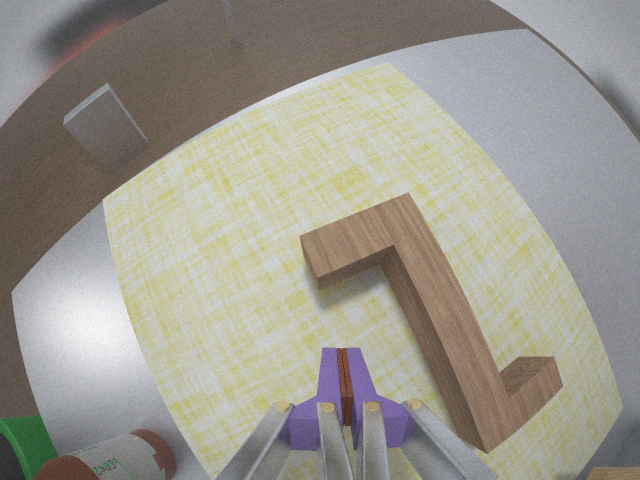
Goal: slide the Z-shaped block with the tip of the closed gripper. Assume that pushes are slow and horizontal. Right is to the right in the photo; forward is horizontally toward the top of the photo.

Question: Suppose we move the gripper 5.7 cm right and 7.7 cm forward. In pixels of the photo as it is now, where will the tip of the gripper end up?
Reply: [432, 221]

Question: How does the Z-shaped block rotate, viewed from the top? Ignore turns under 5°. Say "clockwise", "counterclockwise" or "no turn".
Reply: clockwise

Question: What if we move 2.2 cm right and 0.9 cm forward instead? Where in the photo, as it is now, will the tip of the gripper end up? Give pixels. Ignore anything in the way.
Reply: [383, 342]

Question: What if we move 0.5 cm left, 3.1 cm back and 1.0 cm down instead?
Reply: [329, 415]
